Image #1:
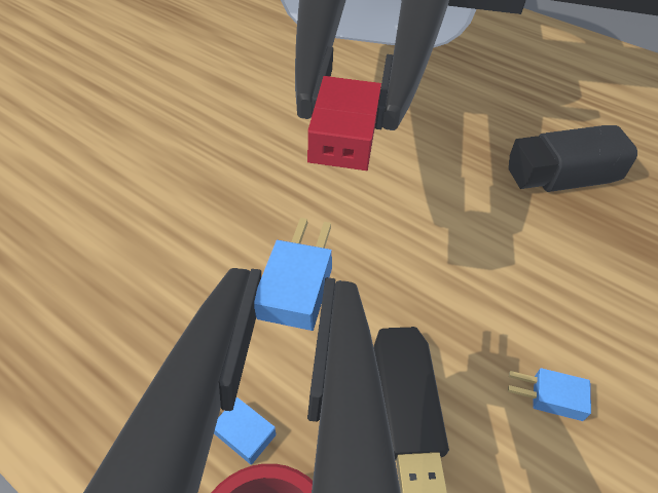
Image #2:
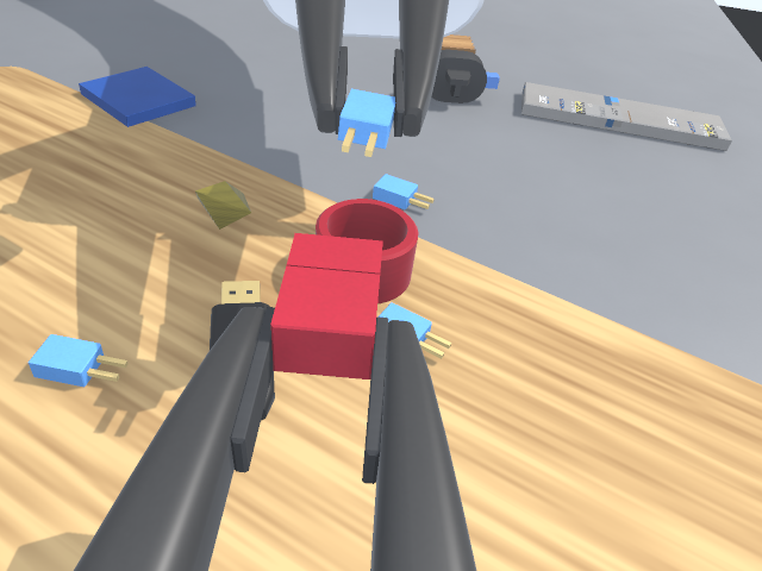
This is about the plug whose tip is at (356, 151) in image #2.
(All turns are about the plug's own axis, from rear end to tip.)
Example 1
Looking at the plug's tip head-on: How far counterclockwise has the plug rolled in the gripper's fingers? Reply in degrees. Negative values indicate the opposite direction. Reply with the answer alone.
-5

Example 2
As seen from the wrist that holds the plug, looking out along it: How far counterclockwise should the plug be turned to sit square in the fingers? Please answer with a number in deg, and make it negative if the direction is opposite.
-5

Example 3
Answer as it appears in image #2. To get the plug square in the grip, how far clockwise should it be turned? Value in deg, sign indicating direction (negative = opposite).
-5
